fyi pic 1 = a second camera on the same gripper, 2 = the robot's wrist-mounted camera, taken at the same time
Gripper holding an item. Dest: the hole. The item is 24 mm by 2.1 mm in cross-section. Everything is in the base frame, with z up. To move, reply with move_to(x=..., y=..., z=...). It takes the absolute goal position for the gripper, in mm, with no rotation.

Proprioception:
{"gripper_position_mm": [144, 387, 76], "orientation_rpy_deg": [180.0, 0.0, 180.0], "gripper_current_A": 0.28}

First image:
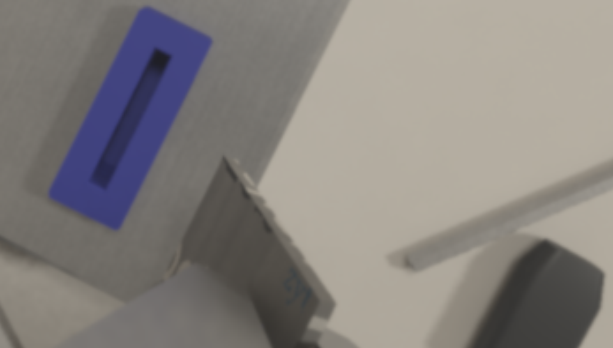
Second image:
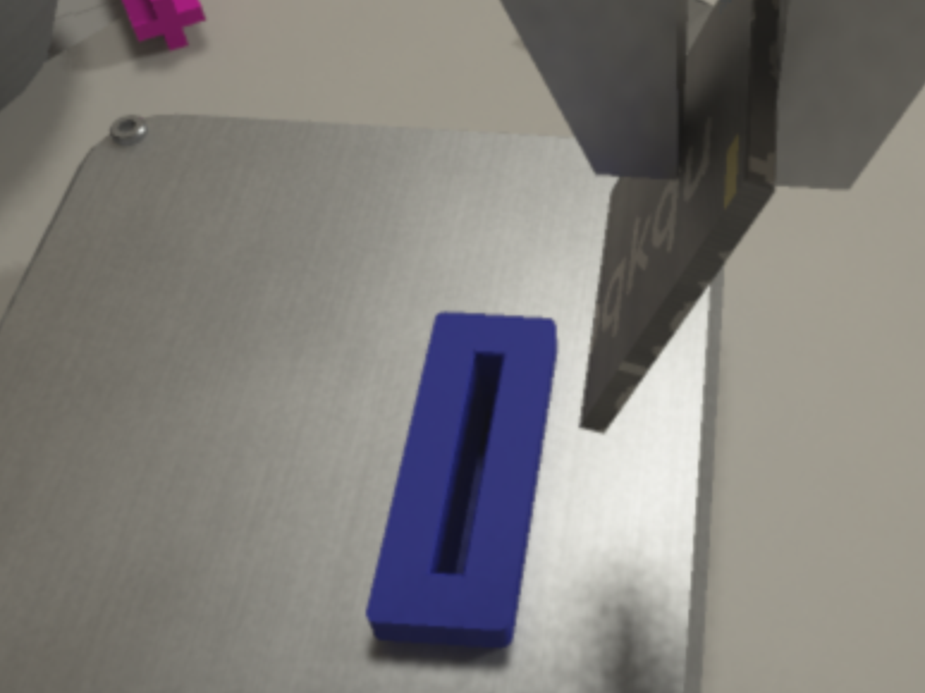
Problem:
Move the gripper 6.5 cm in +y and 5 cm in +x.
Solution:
move_to(x=194, y=452, z=76)

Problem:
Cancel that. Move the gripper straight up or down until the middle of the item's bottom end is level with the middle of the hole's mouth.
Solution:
move_to(x=144, y=387, z=46)
